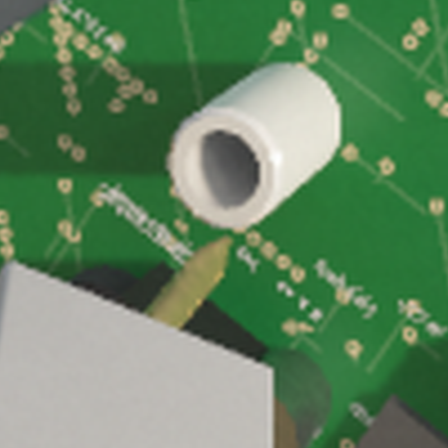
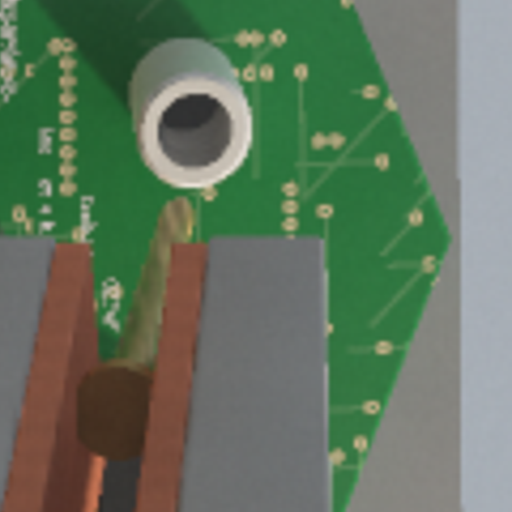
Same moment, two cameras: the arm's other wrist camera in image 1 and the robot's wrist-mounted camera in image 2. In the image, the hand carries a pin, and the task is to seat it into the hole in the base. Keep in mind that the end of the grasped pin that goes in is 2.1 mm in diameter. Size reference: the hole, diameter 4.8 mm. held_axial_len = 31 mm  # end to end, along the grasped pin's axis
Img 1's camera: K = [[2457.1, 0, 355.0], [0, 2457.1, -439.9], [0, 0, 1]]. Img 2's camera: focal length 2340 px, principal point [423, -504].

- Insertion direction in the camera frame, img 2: [-0.16, 0.03, 0.99]
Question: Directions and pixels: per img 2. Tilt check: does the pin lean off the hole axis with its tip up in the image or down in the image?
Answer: Up
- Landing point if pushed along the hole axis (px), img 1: [254, 215]
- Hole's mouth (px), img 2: [194, 130]
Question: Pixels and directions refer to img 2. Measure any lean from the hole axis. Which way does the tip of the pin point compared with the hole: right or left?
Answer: Right
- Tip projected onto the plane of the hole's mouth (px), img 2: [178, 181]
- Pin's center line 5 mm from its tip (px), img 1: [194, 280]
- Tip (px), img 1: [228, 238]
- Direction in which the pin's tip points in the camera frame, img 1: [0.33, -0.22, 0.92]
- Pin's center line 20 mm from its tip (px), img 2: [144, 327]
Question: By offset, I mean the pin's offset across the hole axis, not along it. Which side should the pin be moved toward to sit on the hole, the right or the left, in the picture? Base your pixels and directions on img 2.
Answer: right
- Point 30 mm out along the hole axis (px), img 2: [234, 268]
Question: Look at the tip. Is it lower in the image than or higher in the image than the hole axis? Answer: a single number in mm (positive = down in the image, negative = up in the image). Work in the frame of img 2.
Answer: 3.1
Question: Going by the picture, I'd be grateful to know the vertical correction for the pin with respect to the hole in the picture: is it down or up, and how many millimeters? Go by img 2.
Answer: Up, 3.1 mm
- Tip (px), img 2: [183, 199]
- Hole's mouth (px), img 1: [222, 169]
